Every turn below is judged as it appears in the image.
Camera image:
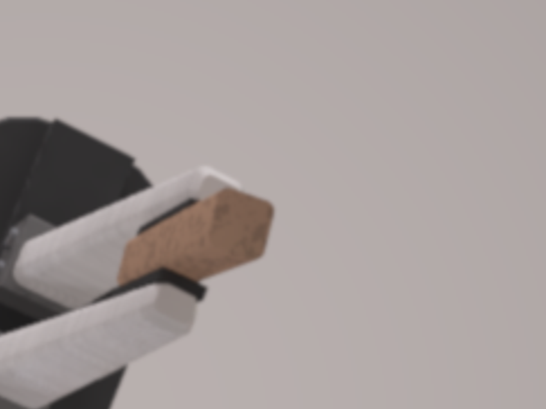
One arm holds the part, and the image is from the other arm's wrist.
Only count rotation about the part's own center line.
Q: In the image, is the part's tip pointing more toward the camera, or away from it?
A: toward
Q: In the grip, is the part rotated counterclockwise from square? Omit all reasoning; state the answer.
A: yes
